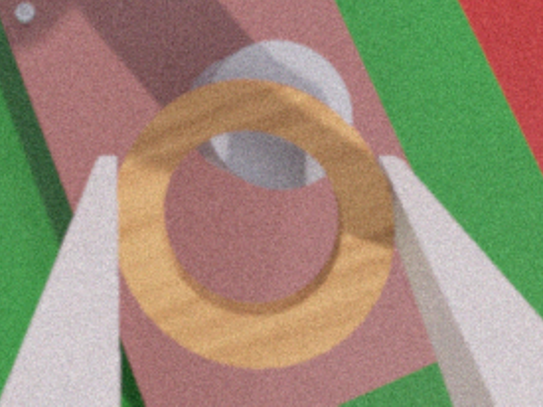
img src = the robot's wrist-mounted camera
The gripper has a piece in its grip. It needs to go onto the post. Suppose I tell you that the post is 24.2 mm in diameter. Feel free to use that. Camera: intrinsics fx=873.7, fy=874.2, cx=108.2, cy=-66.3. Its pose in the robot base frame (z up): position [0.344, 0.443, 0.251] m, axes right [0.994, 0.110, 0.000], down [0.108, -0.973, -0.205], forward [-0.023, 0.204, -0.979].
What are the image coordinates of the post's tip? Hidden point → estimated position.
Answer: (278, 114)
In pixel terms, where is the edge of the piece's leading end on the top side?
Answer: (245, 78)
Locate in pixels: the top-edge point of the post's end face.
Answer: (276, 40)
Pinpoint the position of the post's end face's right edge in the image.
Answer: (351, 114)
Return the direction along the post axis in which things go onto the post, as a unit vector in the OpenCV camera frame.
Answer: [0.00, 0.21, 0.98]
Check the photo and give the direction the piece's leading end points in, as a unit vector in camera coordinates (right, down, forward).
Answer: [0.14, 0.10, 0.99]
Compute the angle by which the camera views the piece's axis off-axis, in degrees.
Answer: 12°
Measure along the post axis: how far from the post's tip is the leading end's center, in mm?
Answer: Can't tell exactly when looking along the axis: roughly 0 to 10 mm. A look from the side would settle it.
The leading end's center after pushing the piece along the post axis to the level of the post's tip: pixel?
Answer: (242, 208)
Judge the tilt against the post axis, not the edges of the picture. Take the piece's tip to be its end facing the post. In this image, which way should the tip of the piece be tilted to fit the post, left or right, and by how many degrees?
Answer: Left, 8 degrees
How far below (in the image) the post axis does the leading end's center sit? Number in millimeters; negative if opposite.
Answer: 15.0
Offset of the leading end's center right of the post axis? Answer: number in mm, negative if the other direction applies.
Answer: -6.5
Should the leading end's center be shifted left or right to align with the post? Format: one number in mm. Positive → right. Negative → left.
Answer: 6.5
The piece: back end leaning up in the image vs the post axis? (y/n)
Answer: No
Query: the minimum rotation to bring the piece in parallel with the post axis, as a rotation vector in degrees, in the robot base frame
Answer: [-7, 7, 0]
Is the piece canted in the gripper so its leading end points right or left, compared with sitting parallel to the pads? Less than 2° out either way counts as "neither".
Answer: Right
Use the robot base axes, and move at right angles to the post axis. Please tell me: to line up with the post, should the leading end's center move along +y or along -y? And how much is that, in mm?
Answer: +y, 15.6 mm
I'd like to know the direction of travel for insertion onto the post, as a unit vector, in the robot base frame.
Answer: [0.00, 0.00, -1.00]
